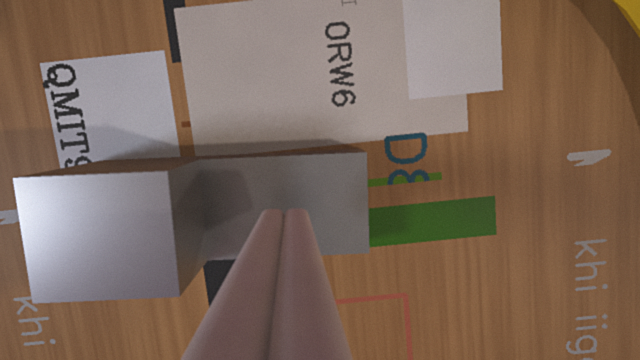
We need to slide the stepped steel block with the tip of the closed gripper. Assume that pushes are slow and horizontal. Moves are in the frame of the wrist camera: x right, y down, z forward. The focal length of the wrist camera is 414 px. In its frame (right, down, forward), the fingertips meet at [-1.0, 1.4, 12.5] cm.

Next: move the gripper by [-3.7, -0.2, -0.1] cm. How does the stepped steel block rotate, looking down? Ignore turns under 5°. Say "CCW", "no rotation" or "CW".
no rotation

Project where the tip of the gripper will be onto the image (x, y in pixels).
[163, 219]

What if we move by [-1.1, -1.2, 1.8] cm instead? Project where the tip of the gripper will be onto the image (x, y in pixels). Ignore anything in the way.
[259, 185]

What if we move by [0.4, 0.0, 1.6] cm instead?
[302, 221]
